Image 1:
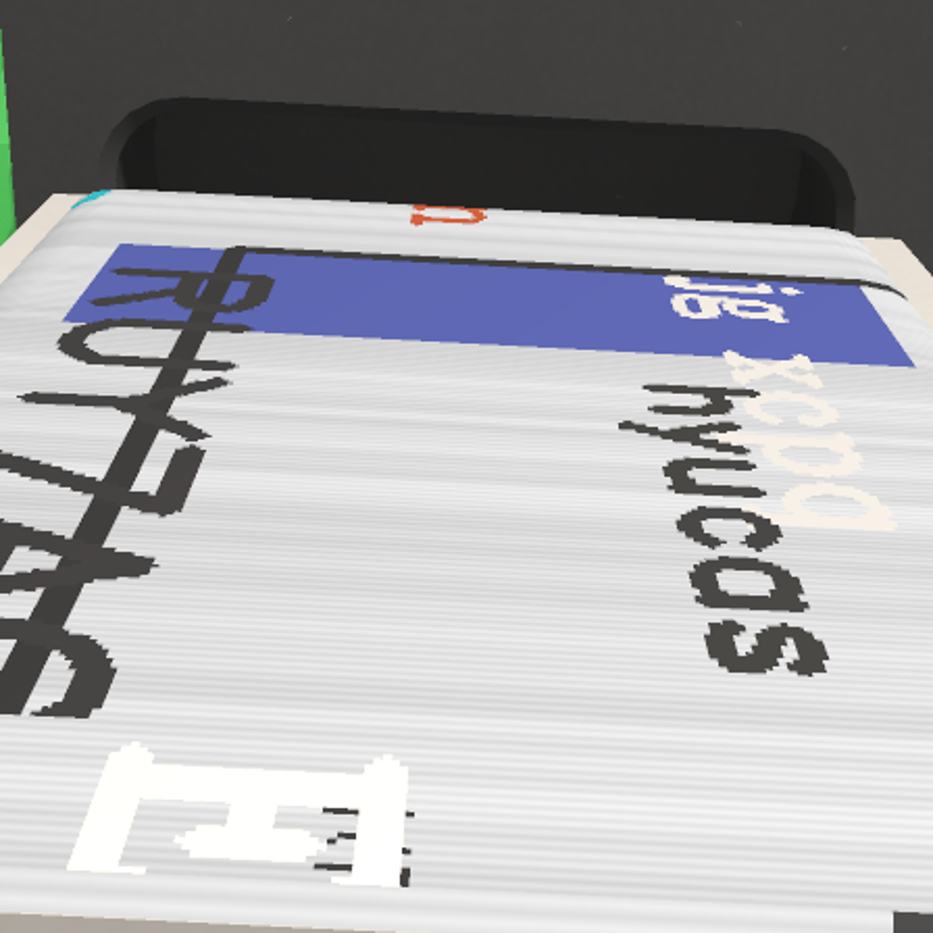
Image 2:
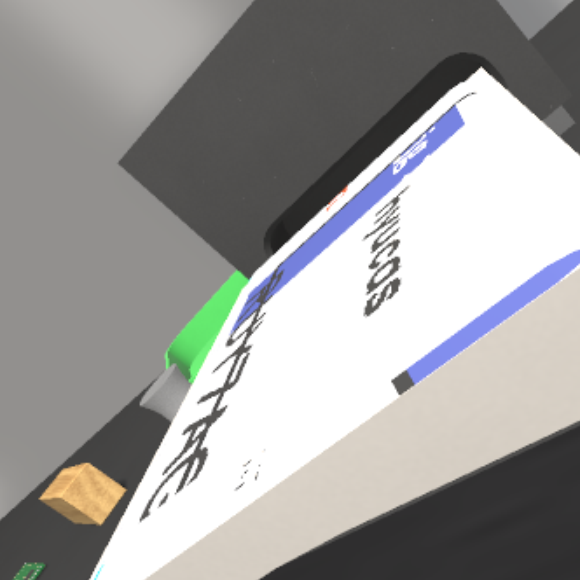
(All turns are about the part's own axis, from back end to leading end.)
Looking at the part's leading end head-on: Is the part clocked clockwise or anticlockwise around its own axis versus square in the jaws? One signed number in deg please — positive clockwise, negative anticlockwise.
-1
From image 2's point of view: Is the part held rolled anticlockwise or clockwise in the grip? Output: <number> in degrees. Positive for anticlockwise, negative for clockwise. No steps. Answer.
-1
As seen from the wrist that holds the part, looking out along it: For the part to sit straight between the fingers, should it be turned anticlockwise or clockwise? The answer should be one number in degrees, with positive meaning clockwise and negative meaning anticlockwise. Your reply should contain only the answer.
-1
